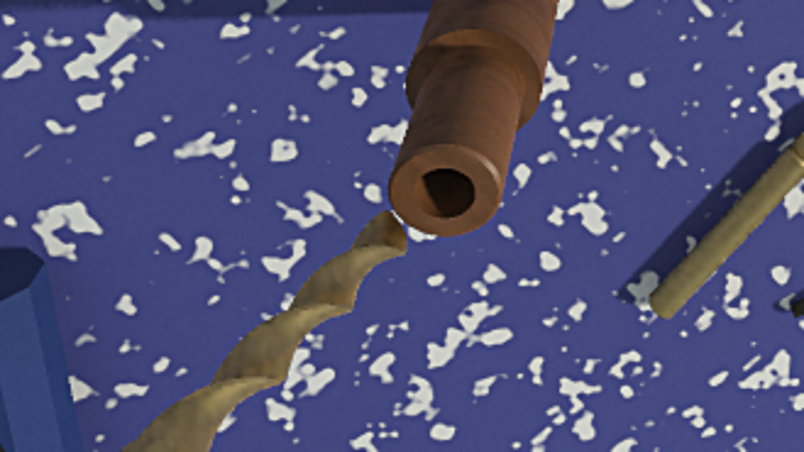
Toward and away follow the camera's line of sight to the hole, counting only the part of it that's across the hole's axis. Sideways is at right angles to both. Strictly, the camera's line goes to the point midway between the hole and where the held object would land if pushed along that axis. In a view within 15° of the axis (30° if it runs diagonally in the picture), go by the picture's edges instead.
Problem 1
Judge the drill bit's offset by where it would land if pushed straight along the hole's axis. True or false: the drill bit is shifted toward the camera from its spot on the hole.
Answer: False
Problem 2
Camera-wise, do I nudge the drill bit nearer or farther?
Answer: nearer
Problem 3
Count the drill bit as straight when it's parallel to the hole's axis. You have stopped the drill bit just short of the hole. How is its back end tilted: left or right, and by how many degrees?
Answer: Left, 15°
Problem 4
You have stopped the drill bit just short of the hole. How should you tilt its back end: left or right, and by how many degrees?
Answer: Right, 15°
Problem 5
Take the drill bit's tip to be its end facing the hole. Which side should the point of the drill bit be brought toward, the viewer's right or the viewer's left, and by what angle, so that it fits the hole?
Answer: The viewer's left, 15°
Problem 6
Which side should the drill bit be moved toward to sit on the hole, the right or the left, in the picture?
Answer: right
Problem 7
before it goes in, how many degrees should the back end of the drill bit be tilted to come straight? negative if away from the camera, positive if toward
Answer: -13°
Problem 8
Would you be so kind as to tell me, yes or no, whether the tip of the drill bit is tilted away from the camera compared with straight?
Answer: Yes
